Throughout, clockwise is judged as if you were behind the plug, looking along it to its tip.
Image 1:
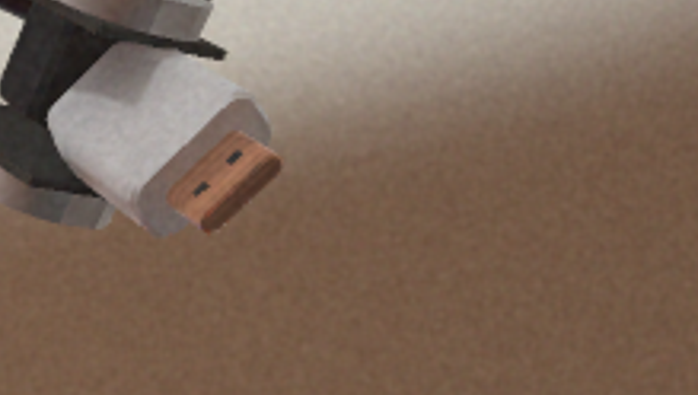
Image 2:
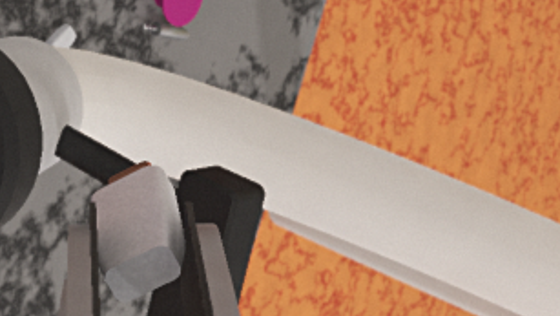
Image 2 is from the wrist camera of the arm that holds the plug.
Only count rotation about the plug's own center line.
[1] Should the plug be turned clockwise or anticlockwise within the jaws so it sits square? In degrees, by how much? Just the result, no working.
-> Clockwise, 28.3 deg
